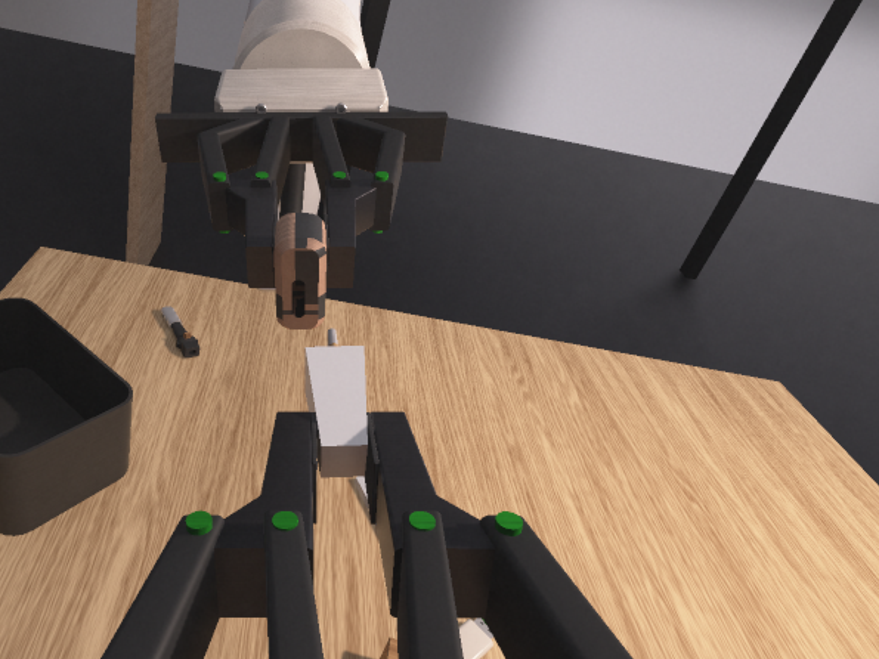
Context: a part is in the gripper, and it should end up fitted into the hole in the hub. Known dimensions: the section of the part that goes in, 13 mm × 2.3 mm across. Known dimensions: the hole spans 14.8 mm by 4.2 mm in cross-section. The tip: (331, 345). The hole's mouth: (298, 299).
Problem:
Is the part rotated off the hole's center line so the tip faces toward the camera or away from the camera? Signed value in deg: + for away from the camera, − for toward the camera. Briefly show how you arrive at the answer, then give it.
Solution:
If it were straight, the part would be seen about 43° from end-on
It's seen about 43° from end-on
Its tail end leans 43 - 43 = 0°
Answer: 0

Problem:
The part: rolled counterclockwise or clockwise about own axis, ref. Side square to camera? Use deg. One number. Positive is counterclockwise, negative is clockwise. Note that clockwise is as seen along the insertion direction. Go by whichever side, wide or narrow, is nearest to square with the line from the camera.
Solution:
-6

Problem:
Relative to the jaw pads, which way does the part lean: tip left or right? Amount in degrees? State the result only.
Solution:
2 degrees left

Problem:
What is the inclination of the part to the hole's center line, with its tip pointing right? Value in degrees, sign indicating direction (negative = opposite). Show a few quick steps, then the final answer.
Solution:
Tip at (331, 345)
30 mm back along its center line: (340, 431)
If it were straight, that would be at (335, 431)
The difference has a component of 4.9 px right
At about 4.24 px/mm, that's 4.9 / 4.24 = 1.2 mm
Its tail end leans asin(1.2 / 30) = 2° that way, so its tip points left
Answer: -2

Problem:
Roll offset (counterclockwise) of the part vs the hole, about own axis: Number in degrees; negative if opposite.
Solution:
0

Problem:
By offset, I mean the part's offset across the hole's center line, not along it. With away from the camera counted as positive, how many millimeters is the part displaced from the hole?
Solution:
-3.7 mm

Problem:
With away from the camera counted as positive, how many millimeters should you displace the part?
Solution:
3.7 mm

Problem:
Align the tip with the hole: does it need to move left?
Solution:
yes

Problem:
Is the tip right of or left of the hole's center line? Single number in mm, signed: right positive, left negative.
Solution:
9.2

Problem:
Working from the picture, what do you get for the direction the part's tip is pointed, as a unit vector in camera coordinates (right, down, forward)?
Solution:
[-0.03, -0.64, 0.77]

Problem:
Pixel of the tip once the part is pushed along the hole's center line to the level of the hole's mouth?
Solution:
(328, 289)

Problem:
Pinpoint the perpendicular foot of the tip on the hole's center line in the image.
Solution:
(297, 355)
